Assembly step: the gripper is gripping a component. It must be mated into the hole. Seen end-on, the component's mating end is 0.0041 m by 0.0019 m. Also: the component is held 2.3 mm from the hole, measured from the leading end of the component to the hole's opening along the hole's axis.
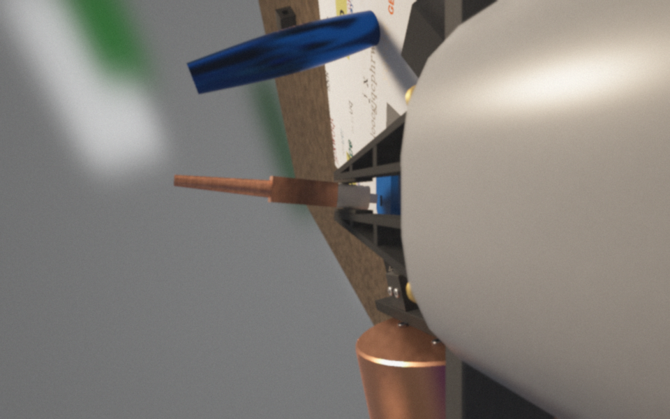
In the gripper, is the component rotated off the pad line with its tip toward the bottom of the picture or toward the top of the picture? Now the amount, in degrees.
5° down
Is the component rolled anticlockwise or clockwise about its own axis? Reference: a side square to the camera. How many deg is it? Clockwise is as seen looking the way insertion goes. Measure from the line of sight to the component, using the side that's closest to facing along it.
Hard to tell from this view: somewhere between 5° clockwise and 44° anticlockwise. I'd look again from closer, or from another side.
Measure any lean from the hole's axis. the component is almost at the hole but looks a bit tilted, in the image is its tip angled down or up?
its tip is angled down.
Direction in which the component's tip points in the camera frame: [0.93, 0.07, 0.36]
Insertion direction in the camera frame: [0.97, -0.02, 0.24]
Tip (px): [376, 198]
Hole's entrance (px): [381, 200]
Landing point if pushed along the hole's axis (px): [381, 198]
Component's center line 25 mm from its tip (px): [320, 193]
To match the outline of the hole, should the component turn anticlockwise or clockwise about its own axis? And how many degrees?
Hard to tell from this view: somewhere between 7° clockwise and 41° anticlockwise. A closer look or another angle would help.
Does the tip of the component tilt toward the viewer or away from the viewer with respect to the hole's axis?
Away
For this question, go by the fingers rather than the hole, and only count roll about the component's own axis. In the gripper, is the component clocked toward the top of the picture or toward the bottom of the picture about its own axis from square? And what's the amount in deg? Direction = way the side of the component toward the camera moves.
Unclear from this view: probably between 19° up and 29° down. A closer look or another angle would help.
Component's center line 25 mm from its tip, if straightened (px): [318, 199]
